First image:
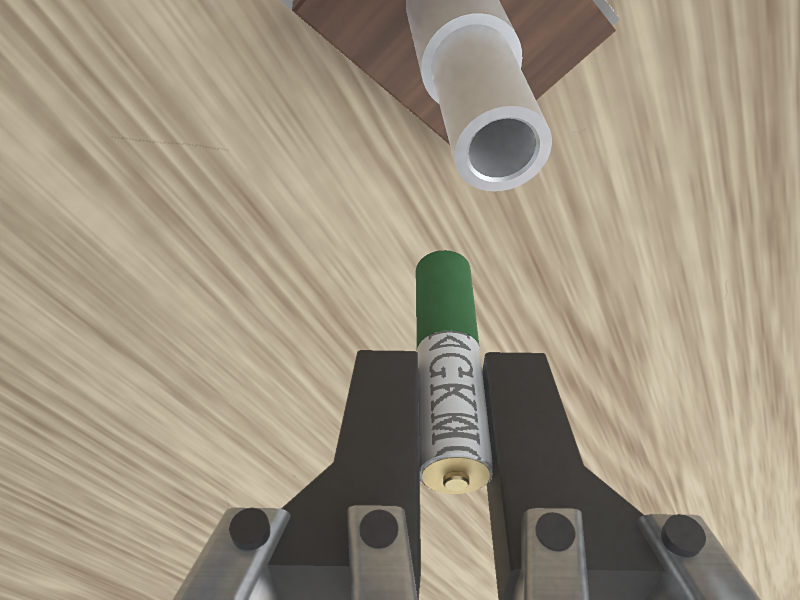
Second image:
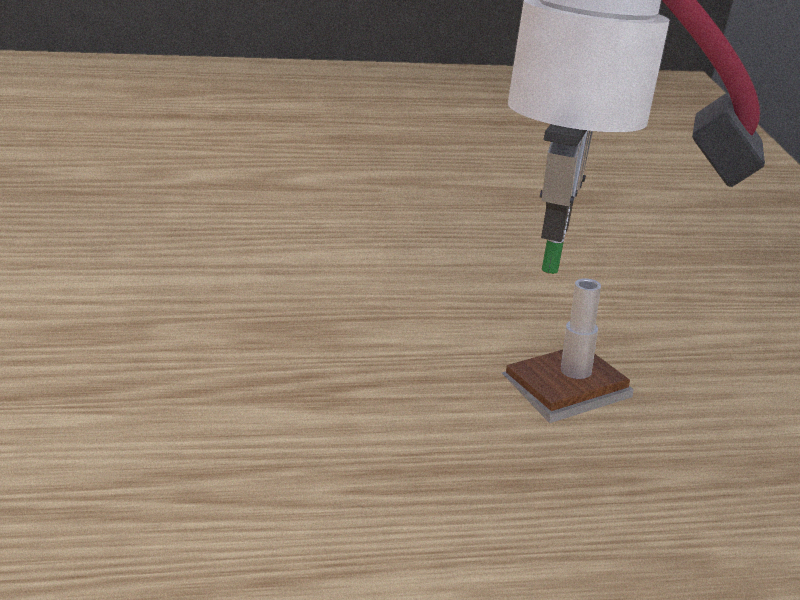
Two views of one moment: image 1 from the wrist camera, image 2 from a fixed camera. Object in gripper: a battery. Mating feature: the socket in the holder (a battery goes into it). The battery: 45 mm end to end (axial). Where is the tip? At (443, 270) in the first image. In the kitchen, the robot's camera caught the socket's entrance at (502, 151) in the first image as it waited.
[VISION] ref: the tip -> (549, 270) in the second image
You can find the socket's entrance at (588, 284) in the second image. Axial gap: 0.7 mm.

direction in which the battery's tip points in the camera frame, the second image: [-0.11, 0.91, 0.40]

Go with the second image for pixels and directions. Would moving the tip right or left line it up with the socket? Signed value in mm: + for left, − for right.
-24

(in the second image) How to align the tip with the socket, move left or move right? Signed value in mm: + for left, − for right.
-24

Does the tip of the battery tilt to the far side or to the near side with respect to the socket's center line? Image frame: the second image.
near side

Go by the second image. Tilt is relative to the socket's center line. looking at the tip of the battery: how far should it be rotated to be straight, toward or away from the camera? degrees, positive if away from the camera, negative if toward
+5.3°
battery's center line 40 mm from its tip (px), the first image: (454, 451)
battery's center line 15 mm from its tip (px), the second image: (553, 248)
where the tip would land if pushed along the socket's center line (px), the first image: (442, 267)
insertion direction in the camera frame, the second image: [-0.04, 0.88, 0.47]
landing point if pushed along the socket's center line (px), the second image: (549, 271)

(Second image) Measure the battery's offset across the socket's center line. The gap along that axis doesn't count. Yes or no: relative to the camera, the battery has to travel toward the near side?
Yes

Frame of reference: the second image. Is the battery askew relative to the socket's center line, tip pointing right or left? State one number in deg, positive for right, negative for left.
-3.4

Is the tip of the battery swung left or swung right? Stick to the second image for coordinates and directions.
It's swung left.
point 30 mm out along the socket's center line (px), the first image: (549, 279)
